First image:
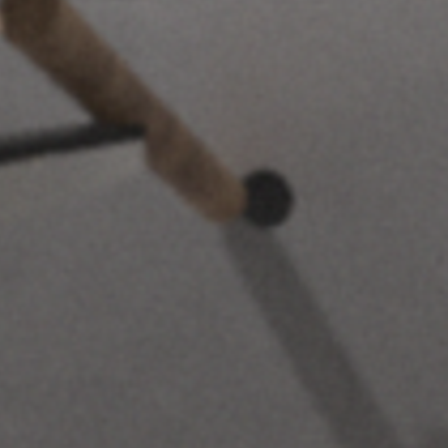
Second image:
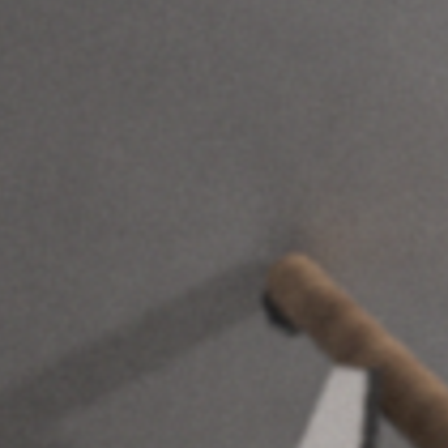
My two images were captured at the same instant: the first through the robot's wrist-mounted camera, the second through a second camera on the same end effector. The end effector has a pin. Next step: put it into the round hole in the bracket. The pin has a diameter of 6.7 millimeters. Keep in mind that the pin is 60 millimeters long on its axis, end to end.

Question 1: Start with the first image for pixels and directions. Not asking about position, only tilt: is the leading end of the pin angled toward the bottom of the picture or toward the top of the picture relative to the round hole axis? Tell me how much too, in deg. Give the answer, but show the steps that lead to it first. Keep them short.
Leading end at (220, 199)
50 mm back along its center line: (69, 52)
If it were straight, that would be at (45, 257)
The difference has a component of 186.9 px toward the top of the picture
At about 10.34 px/mm, that's 186.9 / 10.34 = 18.1 mm
Its back end leans asin(18.1 / 50) = 21° that way, so its leading end points toward the bottom of the picture
So: Down, 21 deg

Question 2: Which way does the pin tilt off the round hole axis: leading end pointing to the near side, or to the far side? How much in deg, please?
Far side, 9 deg

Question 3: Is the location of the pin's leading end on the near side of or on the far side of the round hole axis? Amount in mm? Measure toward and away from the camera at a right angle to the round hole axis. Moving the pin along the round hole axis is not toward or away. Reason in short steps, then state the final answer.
The first image: leading end at (220, 199), round hole at (264, 199)
The second image: leading end at (291, 280), round hole at (290, 307)
Let g be the gap along the axis, d the offset away from the first image's camera, and s the offset downward in the first image
s ≈ -1.8 mm
In the first image it looks 5.2 mm out along the axis: 0.33 g + 0.94 d + 0.01 s = 5.2
In the second image it looks -3.3 mm out along the axis: 0.33 g - 0.81 d + 0.48 s = -3.3
Solving: g = 3.4 mm, d = 4.4 mm
So: Far side, 4.4 mm

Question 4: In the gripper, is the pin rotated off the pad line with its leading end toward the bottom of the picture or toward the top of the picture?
Down
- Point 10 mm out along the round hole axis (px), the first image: (239, 208)
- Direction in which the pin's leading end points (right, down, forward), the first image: [0.28, 0.38, 0.88]
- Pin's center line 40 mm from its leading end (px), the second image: (417, 405)
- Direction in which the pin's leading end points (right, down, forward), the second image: [-0.36, -0.29, 0.89]
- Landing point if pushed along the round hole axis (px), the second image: (293, 272)
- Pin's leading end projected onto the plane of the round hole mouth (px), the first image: (229, 196)
